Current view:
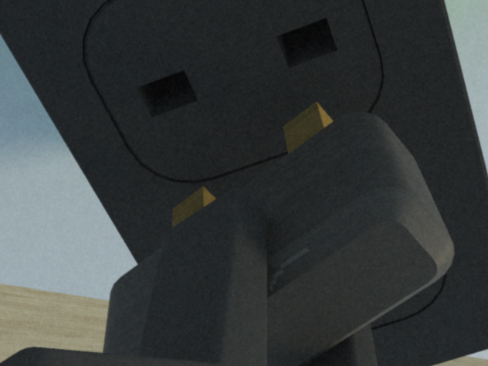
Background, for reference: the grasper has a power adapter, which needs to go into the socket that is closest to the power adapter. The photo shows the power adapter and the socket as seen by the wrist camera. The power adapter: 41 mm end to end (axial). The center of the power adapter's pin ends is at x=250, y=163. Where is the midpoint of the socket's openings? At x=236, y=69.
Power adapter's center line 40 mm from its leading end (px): x=271, y=337
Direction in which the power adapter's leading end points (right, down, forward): [-0.09, -0.55, 0.83]
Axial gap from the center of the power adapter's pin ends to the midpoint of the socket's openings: 3.5 mm
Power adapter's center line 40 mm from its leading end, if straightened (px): x=264, y=345
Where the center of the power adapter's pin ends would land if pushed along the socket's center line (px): x=249, y=152
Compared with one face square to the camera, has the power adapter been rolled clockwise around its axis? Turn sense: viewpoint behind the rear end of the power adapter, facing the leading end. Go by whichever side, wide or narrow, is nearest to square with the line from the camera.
No
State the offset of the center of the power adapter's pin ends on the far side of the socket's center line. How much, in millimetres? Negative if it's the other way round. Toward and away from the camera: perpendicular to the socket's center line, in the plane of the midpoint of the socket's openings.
14.3
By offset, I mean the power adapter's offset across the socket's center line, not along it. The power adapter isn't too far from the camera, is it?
Yes, it is.
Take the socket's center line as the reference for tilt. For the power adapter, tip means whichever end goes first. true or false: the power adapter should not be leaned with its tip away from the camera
true
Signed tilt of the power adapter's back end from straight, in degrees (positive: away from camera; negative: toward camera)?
-1.7°
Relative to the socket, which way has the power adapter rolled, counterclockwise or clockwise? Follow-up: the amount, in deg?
Counterclockwise, 18.2°
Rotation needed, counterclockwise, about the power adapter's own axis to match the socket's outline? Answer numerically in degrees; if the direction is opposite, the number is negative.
-18.2
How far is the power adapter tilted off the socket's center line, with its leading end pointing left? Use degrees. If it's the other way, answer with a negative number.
1.2
